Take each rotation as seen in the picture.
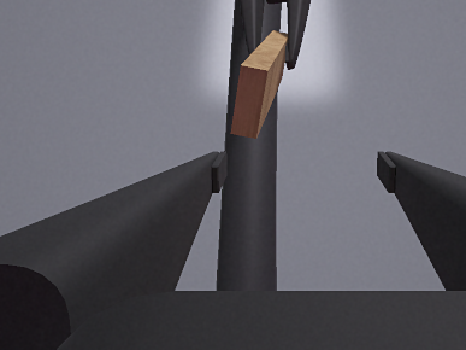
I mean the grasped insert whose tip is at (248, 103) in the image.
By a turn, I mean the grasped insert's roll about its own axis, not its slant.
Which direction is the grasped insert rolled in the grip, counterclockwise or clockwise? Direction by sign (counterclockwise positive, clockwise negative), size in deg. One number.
-19

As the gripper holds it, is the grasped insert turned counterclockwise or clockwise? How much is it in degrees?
Clockwise, 19°
